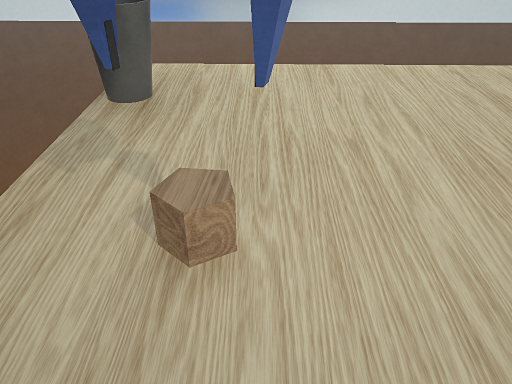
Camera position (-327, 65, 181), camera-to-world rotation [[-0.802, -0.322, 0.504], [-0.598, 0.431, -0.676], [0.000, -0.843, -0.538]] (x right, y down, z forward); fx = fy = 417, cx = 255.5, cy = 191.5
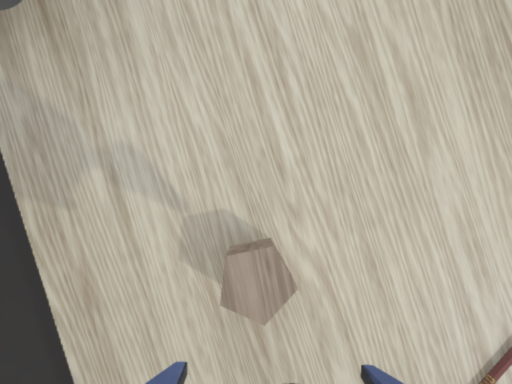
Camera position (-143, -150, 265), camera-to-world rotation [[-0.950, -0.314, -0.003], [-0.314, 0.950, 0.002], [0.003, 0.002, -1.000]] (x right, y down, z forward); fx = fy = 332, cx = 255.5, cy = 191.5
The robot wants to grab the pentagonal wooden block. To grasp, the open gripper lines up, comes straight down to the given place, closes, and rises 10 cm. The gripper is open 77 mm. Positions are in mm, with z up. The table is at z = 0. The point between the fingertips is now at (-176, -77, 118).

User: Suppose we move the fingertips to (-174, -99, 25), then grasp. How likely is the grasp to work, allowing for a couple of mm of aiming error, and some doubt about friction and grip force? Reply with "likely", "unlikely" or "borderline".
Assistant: likely

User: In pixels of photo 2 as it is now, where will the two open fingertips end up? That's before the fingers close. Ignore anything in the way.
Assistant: (221, 270) and (327, 272)
